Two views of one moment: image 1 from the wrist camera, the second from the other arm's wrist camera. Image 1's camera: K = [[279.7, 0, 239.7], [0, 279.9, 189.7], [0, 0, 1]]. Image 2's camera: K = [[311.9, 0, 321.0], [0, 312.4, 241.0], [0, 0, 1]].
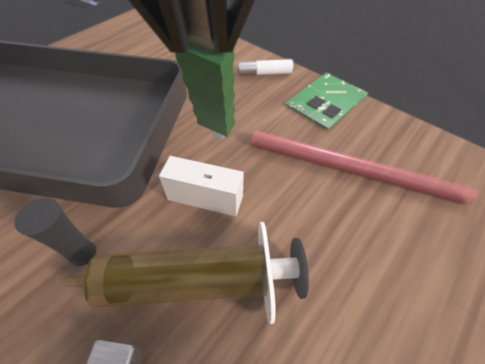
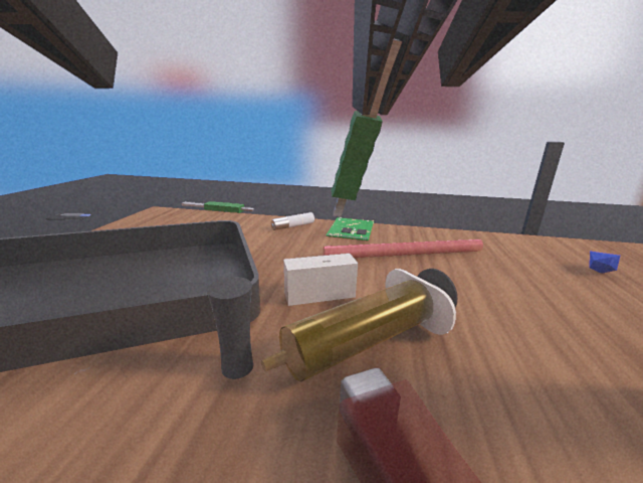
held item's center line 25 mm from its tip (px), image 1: (214, 108)
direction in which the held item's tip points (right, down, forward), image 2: [-0.22, 0.73, 0.65]

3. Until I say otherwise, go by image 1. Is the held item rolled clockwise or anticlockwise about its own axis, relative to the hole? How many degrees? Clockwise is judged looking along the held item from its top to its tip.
Can't tell exactly from this view: somewhere between 35° clockwise and 2° clockwise. A closer look or another angle would help.

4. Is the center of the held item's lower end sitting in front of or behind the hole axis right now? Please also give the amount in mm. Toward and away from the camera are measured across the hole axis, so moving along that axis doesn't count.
0.8 mm behind
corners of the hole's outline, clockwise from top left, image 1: (203, 173), (212, 175), (211, 179), (202, 177)

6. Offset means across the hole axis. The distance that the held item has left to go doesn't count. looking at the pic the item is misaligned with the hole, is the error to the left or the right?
to the right
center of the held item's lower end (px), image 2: (336, 215)
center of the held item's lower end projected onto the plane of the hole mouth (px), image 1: (221, 173)
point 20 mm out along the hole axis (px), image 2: (327, 228)

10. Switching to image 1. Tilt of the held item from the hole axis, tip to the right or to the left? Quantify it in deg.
3° right

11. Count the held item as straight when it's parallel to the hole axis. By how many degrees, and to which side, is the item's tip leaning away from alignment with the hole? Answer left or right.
3 degrees, right
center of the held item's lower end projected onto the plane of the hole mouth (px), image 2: (335, 257)

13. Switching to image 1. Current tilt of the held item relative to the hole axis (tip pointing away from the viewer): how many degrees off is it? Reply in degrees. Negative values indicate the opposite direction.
23

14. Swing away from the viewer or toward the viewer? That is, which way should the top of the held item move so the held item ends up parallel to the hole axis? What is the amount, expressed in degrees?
23° away
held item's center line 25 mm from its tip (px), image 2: (348, 177)
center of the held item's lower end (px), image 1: (218, 136)

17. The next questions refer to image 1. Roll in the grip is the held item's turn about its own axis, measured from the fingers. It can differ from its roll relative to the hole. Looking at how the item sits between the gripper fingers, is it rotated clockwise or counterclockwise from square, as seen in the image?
Clockwise
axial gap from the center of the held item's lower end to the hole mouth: 26.6 mm
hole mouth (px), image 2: (326, 261)
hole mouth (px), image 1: (207, 176)

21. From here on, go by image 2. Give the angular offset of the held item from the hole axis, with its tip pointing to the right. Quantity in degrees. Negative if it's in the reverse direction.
-12

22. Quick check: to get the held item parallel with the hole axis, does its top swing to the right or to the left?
left
